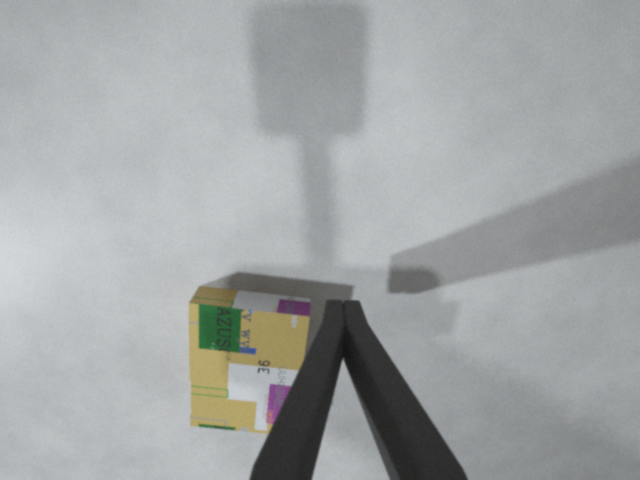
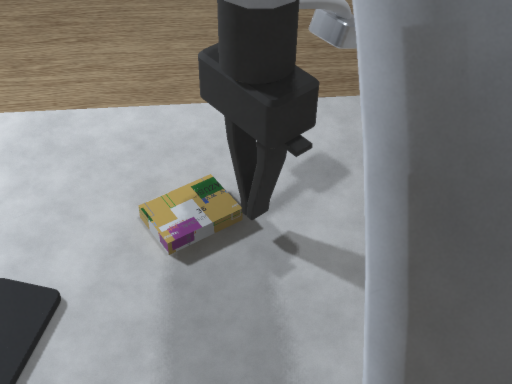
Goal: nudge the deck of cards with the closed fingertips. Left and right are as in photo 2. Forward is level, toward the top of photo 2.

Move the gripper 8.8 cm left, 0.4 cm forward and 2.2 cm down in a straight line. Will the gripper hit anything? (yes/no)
yes
